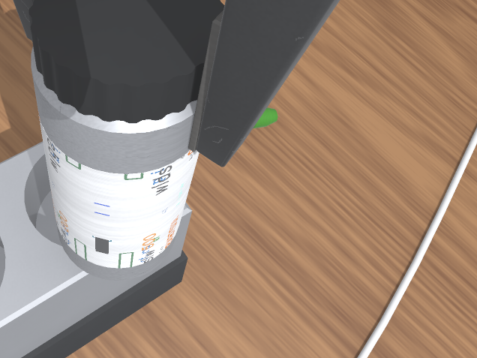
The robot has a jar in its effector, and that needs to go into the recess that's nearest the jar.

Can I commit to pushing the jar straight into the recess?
Not yet. Swing the jar's rear end 2.5° to the left and 2.6° nearer to the camera, pivoting on its leading end. Move the jar 11.3 mm to the left and 15.8 mm further from the camera. Then push it straight in.
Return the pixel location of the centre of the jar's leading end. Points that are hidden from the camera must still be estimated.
(117, 222)
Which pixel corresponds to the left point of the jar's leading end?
(63, 228)
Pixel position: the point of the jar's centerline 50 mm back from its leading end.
(121, 150)
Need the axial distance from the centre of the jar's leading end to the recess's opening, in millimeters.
2.3 mm
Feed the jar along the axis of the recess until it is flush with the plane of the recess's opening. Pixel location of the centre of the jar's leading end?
(117, 225)
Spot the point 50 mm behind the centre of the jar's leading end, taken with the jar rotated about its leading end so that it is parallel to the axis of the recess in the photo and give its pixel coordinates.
(114, 158)
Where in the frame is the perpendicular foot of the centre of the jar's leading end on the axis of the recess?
(83, 187)
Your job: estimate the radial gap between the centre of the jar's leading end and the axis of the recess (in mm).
19.5 mm
